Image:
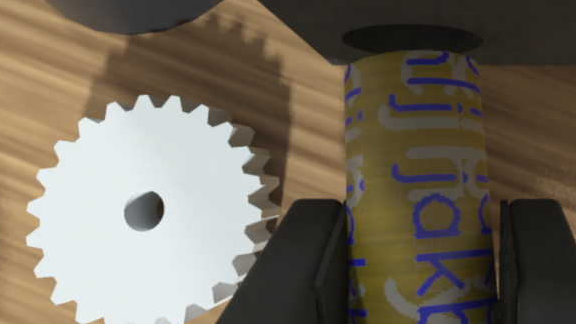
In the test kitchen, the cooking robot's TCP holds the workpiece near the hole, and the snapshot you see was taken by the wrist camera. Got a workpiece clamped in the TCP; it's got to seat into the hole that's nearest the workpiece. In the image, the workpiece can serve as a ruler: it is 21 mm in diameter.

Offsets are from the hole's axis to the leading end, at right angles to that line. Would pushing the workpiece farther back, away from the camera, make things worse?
No
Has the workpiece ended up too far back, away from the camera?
No
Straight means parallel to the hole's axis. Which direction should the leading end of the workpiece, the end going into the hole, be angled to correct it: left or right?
right
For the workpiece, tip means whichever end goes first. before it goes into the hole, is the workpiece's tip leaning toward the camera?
no
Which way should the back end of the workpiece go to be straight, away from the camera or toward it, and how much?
Away from the camera, 6 degrees.
